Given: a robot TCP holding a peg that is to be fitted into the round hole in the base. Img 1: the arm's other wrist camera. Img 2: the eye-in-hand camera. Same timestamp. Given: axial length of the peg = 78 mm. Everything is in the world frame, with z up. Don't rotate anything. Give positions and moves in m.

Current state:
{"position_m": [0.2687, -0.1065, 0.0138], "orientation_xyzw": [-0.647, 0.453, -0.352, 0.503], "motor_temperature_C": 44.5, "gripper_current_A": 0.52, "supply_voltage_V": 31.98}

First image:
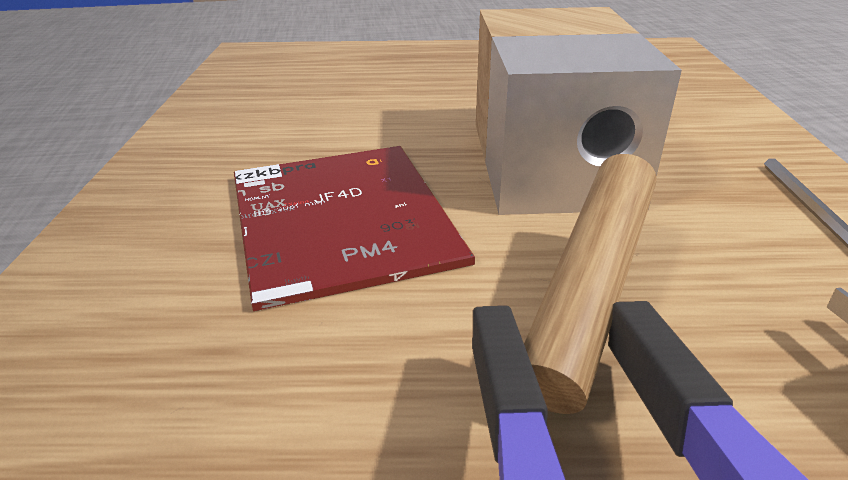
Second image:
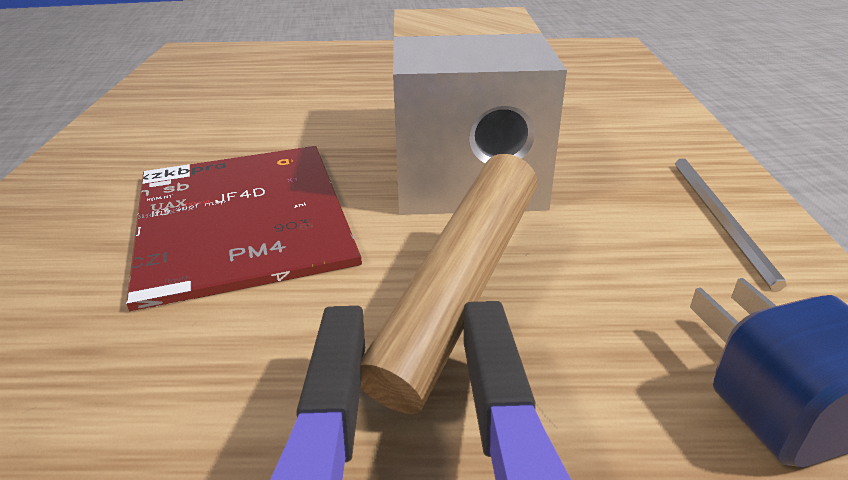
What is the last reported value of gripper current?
0.52 A
